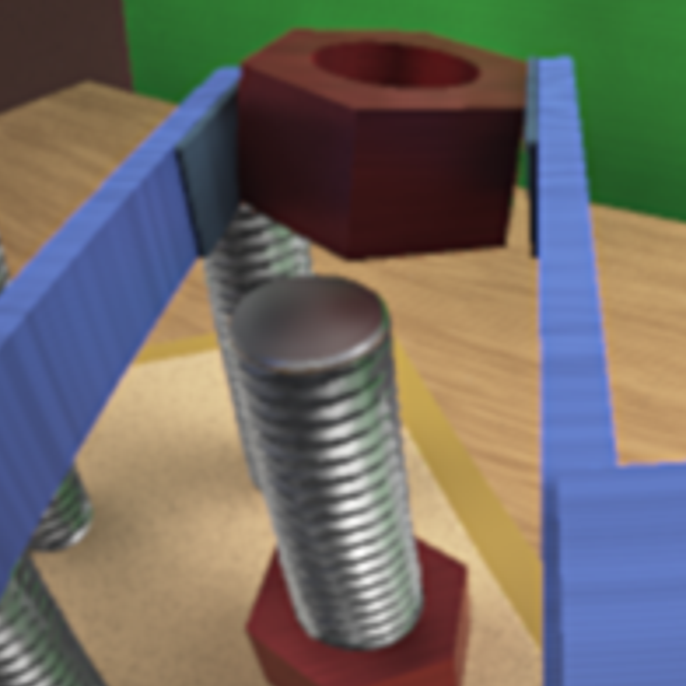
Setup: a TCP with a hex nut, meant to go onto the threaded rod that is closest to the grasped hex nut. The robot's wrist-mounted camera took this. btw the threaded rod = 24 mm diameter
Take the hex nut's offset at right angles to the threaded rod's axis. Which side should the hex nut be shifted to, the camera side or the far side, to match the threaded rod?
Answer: The camera side, 13.4 mm.
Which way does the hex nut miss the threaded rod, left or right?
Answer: right
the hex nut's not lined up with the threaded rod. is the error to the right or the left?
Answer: to the right
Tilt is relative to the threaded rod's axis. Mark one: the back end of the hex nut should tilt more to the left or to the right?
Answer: left
